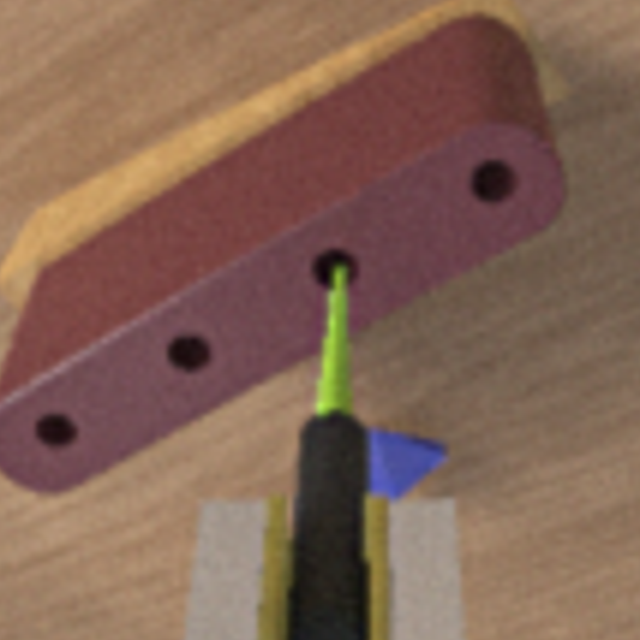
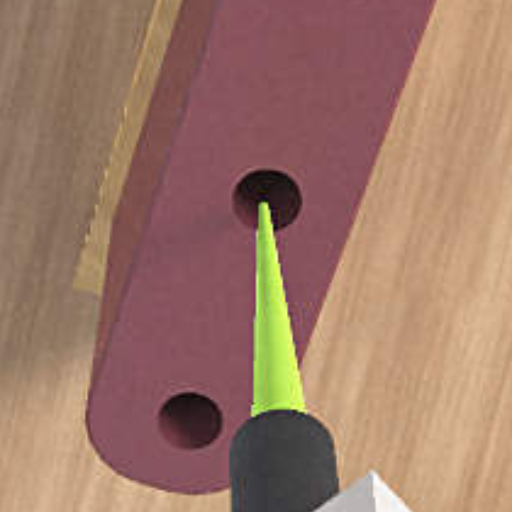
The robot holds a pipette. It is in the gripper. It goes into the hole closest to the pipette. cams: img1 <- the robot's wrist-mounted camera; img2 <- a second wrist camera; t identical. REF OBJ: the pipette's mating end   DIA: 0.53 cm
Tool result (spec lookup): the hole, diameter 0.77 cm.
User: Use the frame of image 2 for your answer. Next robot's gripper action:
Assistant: It's lined up and straight, so push it straight in.
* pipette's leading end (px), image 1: (340, 268)
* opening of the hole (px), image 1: (335, 269)
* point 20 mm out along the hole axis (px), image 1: (333, 334)
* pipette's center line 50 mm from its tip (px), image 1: (334, 439)
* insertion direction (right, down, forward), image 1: [-0.03, -0.62, 0.78]
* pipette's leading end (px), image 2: (263, 207)
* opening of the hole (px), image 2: (266, 201)
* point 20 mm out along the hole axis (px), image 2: (268, 281)
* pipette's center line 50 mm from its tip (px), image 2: (282, 453)
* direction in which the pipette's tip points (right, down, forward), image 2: [-0.03, -0.46, 0.89]
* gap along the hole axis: 0.2 mm
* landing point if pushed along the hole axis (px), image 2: (263, 206)
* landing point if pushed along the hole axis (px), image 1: (340, 268)
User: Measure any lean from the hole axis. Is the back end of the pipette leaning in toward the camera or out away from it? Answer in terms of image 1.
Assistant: toward
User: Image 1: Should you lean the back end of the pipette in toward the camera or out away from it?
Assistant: away
